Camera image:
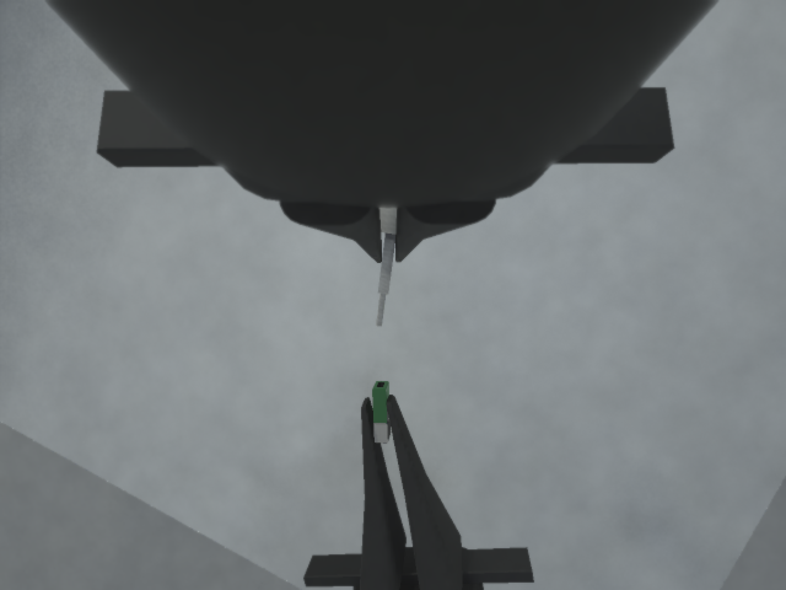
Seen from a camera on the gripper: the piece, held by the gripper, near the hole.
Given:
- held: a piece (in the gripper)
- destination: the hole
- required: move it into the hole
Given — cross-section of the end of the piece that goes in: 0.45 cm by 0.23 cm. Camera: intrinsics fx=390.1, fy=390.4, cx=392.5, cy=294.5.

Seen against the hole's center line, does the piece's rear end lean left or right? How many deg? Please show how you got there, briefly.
Tip at [379, 324]
30 mm back along its center line: [388, 248]
If it were straight, that would be at [375, 247]
The difference has a component of 12.8 px right
At about 2.68 px/mm, that's 12.8 / 2.68 = 4.8 mm
Its rear end leans asin(4.8 / 30) = 9° that way, so its tip points left
Final answer: 9 deg right
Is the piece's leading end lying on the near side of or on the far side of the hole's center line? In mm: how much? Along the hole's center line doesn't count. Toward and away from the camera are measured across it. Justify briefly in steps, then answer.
Tip at [379, 324], hole at [380, 384]
Gap along the axis ≈ 24.2 mm
Pushed straight in, it lands at [381, 382]
Its miss has a component of 2.1 px to the far side
Scale that way ≈ 1.06 px/mm
Offset = 2.1 / 1.06 = 2.0 mm
Final answer: 2.0 mm to the far side
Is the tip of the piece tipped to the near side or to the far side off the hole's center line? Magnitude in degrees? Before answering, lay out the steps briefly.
If it were straight, the piece would be seen about 74° from end-on
It's seen about 72° from end-on
Its rear end leans 74 - 72 = 2° to the near side, so its tip points to the far side
Final answer: 2 deg to the far side
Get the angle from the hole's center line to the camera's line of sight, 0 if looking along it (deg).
65
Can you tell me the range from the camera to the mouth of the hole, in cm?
15.9 cm
